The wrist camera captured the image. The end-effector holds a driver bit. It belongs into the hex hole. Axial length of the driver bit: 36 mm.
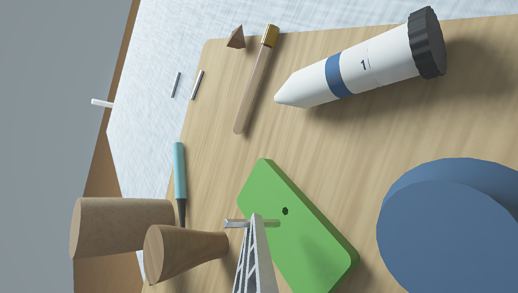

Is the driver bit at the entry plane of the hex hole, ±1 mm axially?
no
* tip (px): (278, 223)
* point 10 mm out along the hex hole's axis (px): (273, 211)

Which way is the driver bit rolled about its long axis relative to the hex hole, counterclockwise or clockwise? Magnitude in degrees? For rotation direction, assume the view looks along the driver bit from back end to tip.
Unclear from this view: probably between 9.0° clockwise and 32.0° counterclockwise. A closer look or another angle would help.
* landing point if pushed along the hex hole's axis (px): (291, 222)

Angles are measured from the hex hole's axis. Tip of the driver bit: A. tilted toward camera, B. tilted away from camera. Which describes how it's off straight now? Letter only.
A

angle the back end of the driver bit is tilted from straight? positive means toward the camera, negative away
-3.7°
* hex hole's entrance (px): (285, 211)
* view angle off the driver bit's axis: 47.9°
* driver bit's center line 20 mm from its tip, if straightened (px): (251, 225)

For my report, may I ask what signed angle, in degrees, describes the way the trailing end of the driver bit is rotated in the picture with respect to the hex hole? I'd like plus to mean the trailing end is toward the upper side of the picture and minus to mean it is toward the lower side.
+3.3°

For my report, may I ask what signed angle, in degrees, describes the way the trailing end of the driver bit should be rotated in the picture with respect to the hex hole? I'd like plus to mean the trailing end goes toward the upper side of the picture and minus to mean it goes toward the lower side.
-3.3°

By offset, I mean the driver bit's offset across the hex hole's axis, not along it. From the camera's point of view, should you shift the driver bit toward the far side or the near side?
The far side

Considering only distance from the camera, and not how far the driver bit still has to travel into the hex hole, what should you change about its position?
Move it farther from the camera
